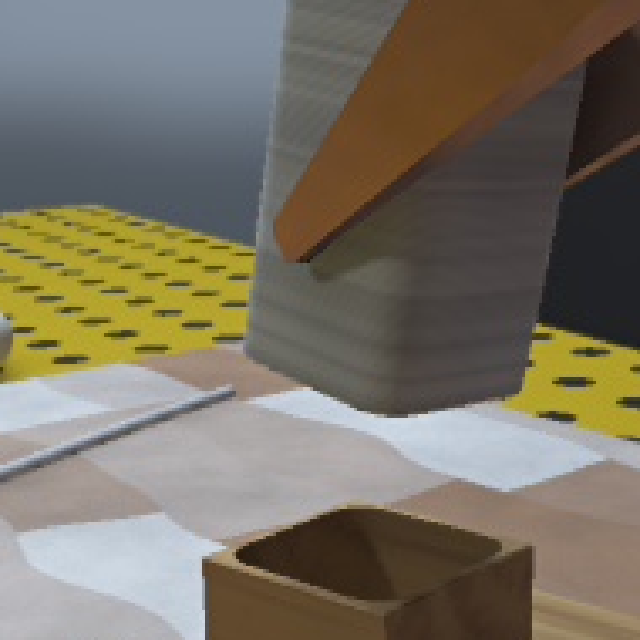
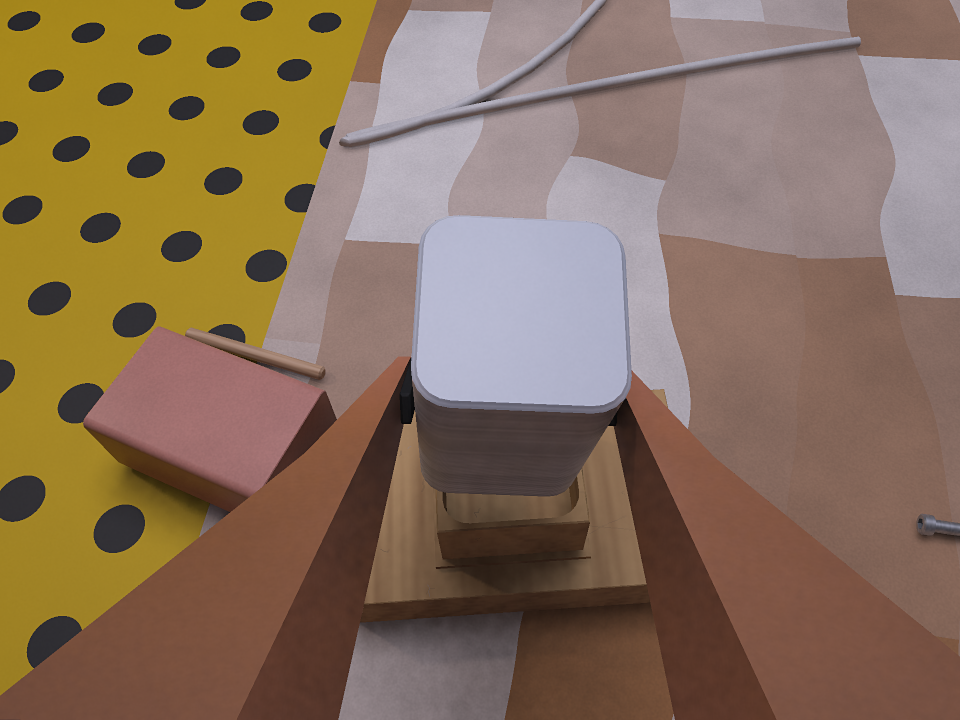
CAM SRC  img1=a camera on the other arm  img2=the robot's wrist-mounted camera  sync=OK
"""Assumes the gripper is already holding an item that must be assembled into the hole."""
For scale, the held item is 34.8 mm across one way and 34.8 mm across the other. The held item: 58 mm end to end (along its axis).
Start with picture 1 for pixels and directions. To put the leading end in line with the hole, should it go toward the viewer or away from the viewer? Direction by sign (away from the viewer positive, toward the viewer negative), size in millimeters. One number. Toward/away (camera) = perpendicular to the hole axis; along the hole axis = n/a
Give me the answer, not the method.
5
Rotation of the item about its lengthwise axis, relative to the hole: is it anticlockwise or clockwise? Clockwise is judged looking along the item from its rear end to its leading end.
clockwise
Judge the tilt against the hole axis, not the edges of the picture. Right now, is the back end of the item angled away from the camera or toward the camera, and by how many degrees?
Toward the camera, 3 degrees
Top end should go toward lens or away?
away
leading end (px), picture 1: [381, 373]
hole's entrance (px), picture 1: [368, 549]
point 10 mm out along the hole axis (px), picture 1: [367, 492]
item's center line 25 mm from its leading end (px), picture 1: [406, 214]
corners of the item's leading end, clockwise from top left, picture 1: [232, 352], [380, 334], [530, 394], [382, 421]
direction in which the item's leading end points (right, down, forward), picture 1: [-0.13, 0.93, 0.36]
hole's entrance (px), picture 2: [507, 456]
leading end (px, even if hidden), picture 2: [499, 420]
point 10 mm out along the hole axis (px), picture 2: [507, 440]
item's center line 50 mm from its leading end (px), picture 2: [518, 328]
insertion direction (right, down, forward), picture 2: [0.03, 0.53, 0.85]
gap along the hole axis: 31 mm
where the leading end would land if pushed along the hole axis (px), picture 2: [499, 475]
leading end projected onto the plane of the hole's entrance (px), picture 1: [383, 560]
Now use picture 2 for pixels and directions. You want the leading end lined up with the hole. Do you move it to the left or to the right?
right
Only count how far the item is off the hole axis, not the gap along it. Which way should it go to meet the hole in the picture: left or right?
Right
